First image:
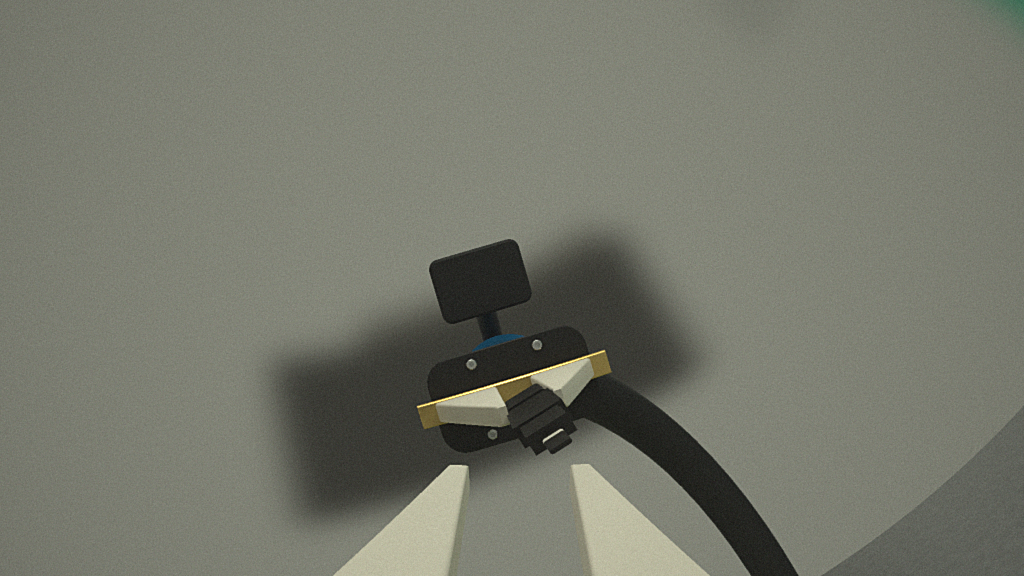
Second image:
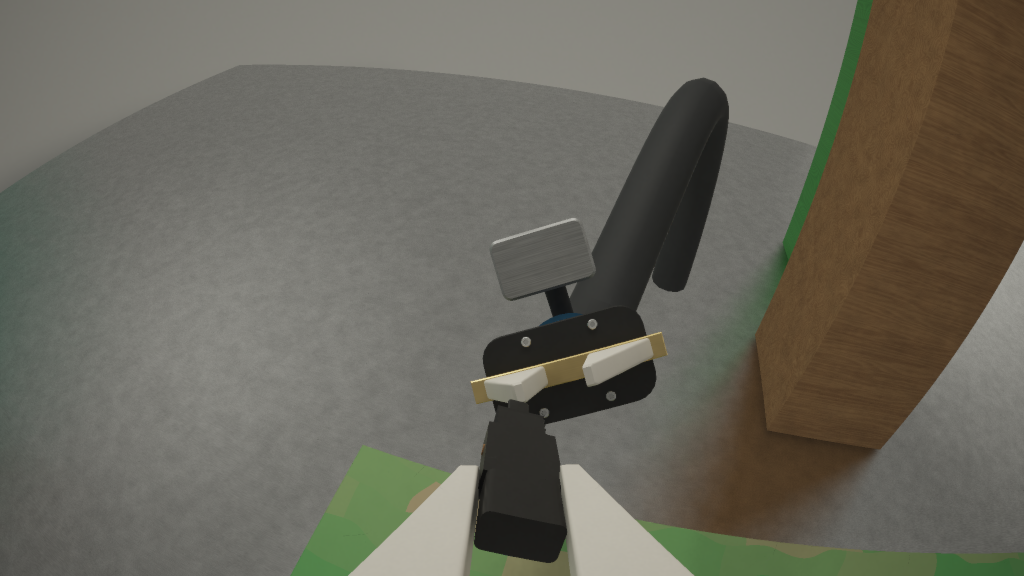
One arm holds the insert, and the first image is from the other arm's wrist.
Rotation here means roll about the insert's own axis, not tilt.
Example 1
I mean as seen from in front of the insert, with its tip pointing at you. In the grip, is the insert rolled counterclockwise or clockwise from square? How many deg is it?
15 degrees counterclockwise
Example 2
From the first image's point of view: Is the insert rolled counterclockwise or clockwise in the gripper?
Counterclockwise
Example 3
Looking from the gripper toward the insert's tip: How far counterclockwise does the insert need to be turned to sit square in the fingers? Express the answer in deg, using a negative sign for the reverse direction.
15
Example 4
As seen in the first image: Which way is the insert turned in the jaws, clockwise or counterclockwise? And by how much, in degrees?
15 degrees counterclockwise
